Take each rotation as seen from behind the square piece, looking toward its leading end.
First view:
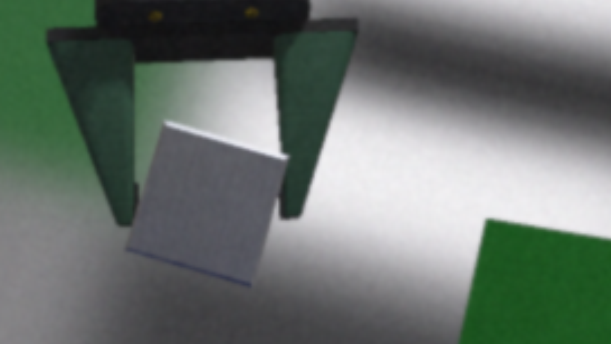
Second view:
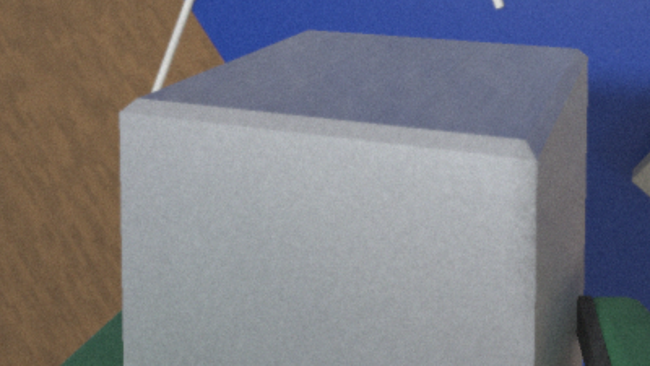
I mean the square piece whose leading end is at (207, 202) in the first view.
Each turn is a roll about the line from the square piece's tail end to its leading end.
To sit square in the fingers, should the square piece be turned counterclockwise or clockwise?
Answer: Clockwise
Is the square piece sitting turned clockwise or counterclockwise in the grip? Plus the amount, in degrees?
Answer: 18 degrees counterclockwise
